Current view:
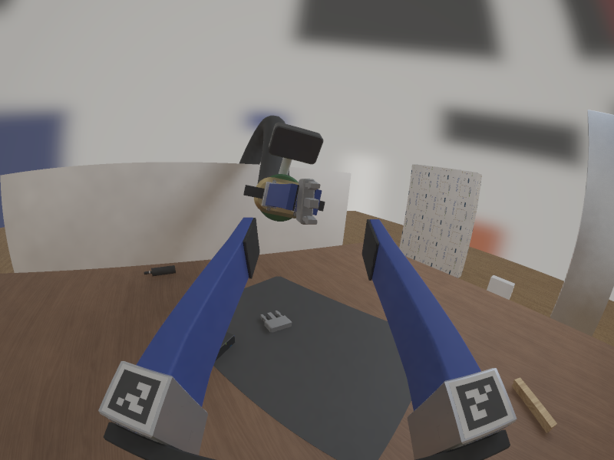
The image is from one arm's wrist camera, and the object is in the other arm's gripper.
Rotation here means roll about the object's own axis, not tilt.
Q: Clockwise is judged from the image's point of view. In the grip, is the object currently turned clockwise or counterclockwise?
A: Counterclockwise
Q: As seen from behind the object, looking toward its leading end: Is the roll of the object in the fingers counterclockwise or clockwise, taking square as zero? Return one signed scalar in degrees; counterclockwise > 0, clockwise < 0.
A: -8
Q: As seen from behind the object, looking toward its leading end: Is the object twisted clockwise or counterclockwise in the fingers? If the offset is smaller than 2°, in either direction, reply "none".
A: Clockwise
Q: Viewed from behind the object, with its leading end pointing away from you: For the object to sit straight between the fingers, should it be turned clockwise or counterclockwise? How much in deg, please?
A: Counterclockwise, 8°
